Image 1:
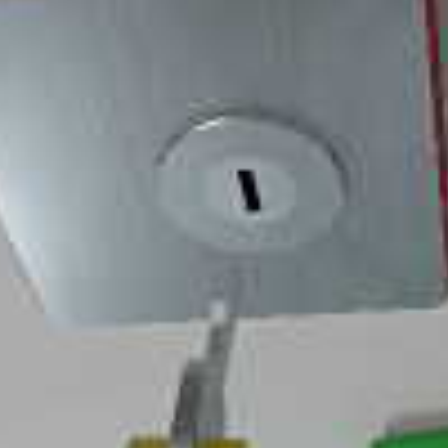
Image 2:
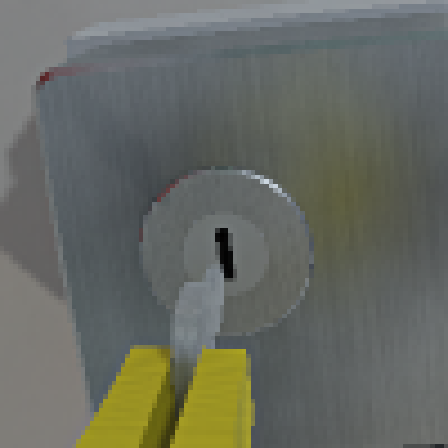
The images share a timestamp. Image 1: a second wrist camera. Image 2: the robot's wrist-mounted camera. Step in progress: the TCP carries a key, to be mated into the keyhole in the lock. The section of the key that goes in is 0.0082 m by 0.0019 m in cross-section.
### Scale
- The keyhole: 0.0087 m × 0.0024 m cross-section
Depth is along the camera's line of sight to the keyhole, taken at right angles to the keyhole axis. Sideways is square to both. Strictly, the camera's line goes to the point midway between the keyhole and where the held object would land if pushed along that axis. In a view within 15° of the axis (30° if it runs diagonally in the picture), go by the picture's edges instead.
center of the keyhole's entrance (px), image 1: x=250, y=191
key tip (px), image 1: x=235, y=256
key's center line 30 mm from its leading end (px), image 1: x=200, y=438
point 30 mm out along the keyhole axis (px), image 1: x=230, y=353
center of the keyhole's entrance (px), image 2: x=225, y=254
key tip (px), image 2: x=217, y=285
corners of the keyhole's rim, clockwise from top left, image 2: x=214, y=229, x=229, y=228, x=235, y=279, x=221, y=280
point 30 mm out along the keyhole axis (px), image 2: x=193, y=322
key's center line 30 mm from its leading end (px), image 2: x=196, y=362
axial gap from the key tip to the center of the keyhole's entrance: 13.5 mm
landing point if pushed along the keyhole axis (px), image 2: x=230, y=257
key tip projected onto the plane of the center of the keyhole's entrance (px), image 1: x=244, y=188
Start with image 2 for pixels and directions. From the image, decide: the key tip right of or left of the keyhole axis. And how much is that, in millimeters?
right, 1.0 mm
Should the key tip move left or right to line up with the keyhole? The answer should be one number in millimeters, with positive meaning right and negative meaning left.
-1.0
